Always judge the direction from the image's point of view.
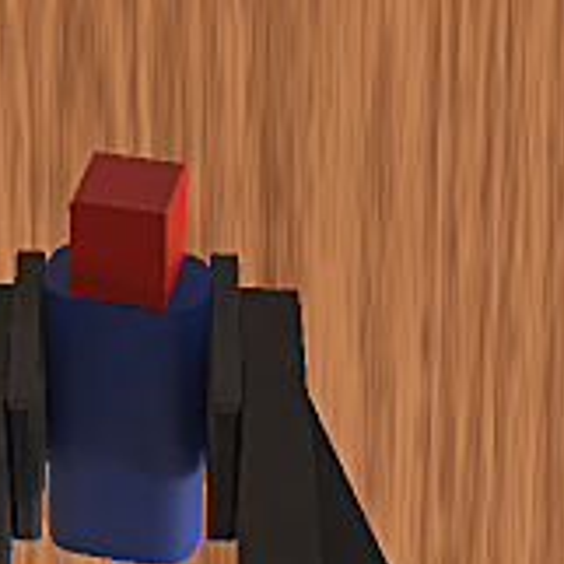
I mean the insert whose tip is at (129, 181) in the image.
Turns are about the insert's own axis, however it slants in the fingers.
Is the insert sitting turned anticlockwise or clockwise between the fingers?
clockwise

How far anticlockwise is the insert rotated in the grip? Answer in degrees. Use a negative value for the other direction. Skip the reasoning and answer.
-11.8
